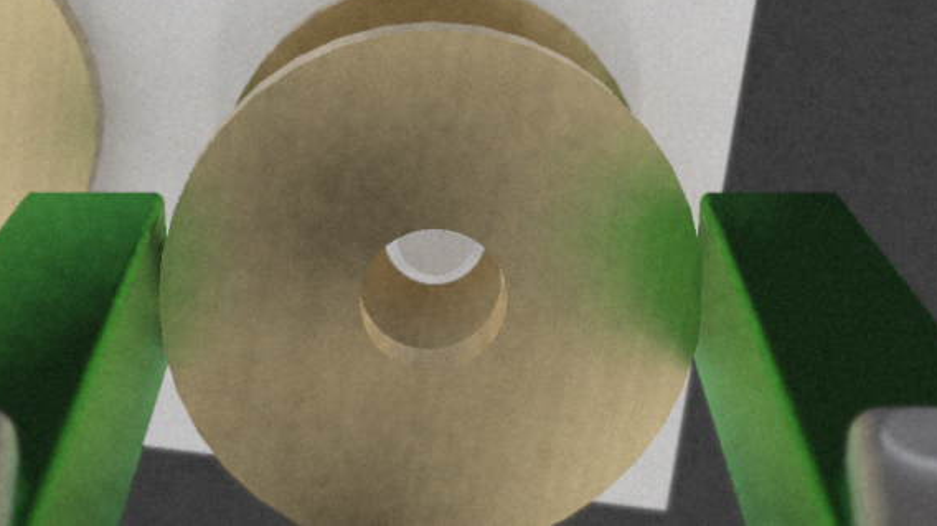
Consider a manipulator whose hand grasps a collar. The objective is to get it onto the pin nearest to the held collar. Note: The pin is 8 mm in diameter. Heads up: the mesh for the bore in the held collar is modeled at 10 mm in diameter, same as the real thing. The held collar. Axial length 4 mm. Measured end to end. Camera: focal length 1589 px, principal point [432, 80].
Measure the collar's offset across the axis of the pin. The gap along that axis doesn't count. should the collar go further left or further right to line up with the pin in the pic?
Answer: further right

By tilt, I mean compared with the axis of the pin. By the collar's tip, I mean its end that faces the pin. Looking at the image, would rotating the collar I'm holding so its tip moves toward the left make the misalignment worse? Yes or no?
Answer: Yes
